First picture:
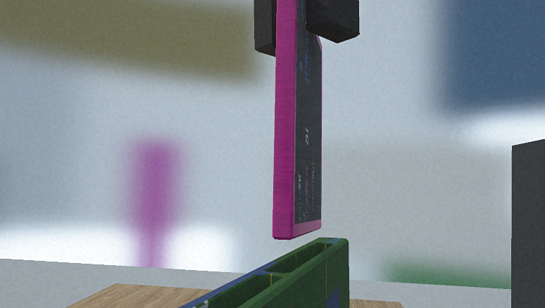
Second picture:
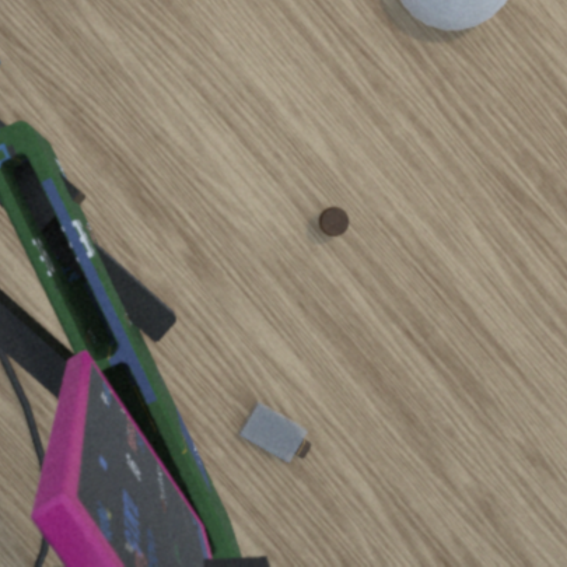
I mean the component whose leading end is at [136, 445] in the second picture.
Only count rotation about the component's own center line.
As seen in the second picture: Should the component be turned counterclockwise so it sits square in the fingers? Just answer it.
No
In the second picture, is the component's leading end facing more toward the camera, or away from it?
Away
